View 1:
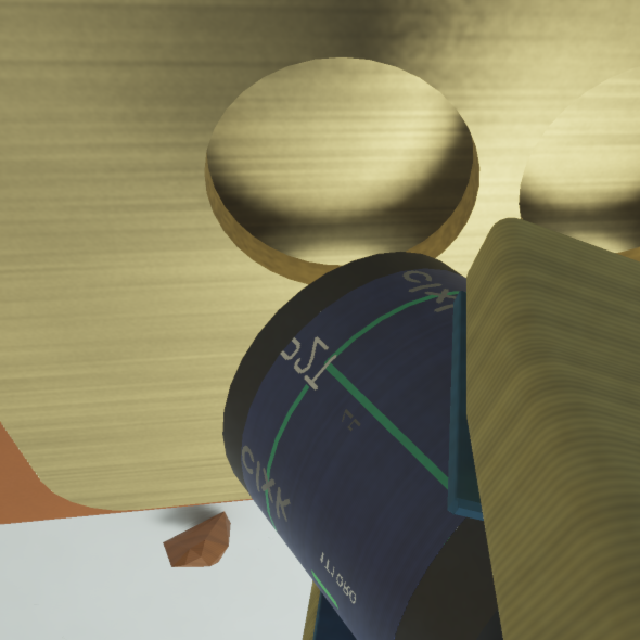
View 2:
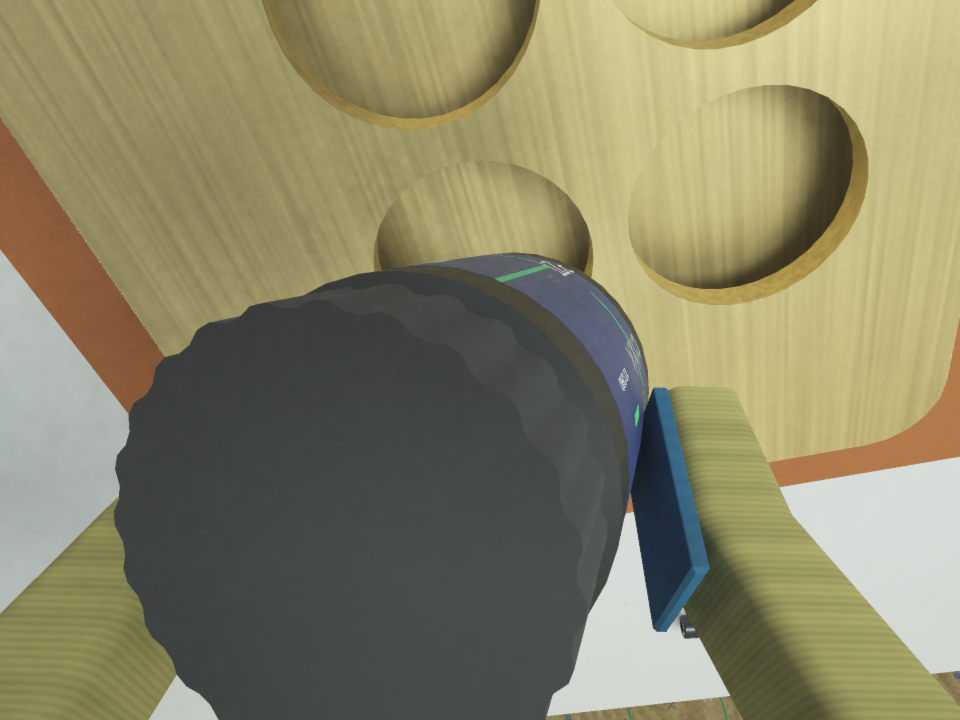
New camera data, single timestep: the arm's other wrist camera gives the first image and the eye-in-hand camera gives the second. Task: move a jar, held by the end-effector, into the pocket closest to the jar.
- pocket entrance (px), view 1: [347, 189]
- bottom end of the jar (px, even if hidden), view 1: [356, 381]
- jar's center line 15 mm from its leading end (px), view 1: [423, 445]
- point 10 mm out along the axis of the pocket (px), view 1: [352, 230]
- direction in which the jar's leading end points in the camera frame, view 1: [-0.63, -0.53, 0.57]
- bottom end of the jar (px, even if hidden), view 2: [517, 381]
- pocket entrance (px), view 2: [483, 267]
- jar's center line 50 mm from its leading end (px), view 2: [371, 516]
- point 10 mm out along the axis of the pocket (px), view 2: [483, 294]
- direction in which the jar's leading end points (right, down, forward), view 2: [0.29, -0.19, 0.94]
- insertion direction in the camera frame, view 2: [0.00, -0.60, 0.80]
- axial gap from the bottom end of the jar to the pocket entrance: 35.2 mm
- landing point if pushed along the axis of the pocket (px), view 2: [509, 268]
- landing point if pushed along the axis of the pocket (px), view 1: [340, 214]

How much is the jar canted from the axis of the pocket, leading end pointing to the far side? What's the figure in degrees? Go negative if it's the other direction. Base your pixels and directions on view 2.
+26

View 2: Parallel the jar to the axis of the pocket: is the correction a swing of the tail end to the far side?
yes

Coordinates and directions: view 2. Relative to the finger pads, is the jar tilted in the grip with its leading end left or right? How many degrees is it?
right, 18°

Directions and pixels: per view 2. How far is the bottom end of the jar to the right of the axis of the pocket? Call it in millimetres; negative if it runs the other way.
+5.0

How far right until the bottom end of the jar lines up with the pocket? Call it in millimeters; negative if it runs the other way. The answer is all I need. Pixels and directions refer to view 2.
-5.0

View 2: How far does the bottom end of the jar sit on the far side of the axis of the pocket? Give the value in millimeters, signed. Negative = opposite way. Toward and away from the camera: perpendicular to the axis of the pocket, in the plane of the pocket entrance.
+0.3

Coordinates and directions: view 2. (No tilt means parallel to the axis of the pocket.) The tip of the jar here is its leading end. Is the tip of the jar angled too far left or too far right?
Too far right

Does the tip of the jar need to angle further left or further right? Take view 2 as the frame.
Further left

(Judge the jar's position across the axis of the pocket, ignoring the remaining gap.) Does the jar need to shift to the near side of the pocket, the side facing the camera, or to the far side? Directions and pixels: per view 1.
near

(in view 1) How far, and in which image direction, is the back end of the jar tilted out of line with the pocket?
29° to the right
